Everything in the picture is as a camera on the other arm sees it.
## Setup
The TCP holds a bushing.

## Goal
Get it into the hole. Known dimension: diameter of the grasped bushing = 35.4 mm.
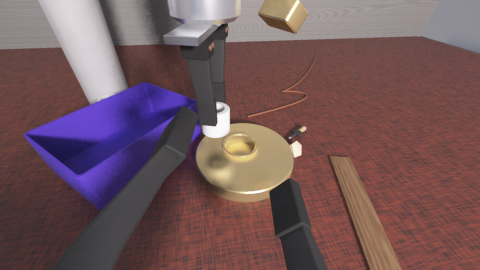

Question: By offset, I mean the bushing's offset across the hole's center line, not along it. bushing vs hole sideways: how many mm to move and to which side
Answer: 31.9 mm, right
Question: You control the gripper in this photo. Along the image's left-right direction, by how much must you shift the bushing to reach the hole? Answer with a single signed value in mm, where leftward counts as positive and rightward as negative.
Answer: -31.9 mm
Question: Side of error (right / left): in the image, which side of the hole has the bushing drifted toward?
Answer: Left
